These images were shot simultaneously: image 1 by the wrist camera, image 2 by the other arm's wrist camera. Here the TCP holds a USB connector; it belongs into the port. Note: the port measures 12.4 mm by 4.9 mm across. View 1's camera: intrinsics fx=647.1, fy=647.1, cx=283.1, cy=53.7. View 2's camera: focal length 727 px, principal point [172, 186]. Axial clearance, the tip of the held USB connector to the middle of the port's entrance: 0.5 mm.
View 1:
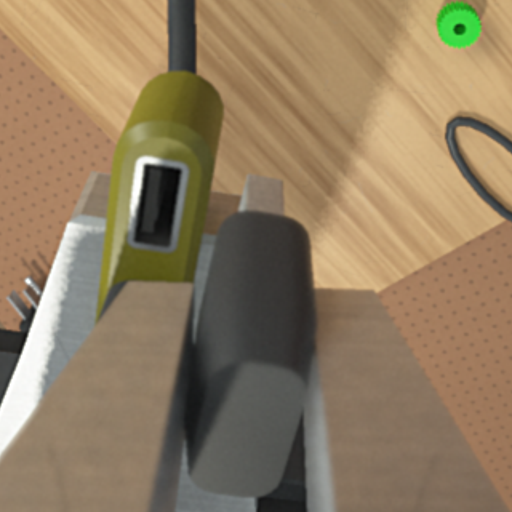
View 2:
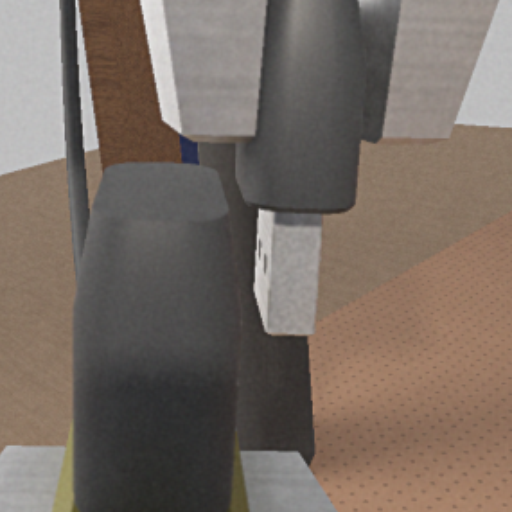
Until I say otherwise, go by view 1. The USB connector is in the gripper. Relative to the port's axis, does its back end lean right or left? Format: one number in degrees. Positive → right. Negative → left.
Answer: 0
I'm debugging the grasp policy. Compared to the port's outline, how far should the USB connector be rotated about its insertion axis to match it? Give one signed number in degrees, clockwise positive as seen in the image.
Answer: -2°
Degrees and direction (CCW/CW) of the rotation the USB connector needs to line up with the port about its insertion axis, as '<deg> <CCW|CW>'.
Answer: 2 CCW
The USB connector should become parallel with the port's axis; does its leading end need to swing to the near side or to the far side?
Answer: Near side
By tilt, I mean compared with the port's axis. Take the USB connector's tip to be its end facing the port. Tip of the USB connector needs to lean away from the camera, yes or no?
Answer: No
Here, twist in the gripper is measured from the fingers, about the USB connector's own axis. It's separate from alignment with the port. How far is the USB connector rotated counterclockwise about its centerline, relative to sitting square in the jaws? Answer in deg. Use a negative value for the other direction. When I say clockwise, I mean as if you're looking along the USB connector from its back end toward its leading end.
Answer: -10
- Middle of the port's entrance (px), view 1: [157, 206]
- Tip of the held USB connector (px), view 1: [255, 216]
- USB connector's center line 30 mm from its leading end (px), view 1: [246, 427]
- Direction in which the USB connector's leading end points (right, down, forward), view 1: [-0.02, -0.33, 0.94]
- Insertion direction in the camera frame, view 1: [0.00, -0.39, 0.92]
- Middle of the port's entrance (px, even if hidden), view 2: [157, 318]
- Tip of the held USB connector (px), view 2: [282, 312]
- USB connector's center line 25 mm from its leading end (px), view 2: [298, 55]
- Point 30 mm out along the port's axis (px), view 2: [165, 0]
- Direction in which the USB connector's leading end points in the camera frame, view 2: [-0.03, 0.98, 0.19]
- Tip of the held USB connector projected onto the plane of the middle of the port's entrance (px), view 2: [281, 317]
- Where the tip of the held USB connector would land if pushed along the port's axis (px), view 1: [255, 214]
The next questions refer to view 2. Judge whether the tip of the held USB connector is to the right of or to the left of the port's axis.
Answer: Right
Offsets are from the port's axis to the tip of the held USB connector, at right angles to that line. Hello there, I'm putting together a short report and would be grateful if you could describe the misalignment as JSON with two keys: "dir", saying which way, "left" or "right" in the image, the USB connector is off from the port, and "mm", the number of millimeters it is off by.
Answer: {"dir": "right", "mm": 12}
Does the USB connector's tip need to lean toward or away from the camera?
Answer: It needs to lean away from the camera.
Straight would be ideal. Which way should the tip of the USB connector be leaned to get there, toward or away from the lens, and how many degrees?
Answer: Away from the lens, 3°
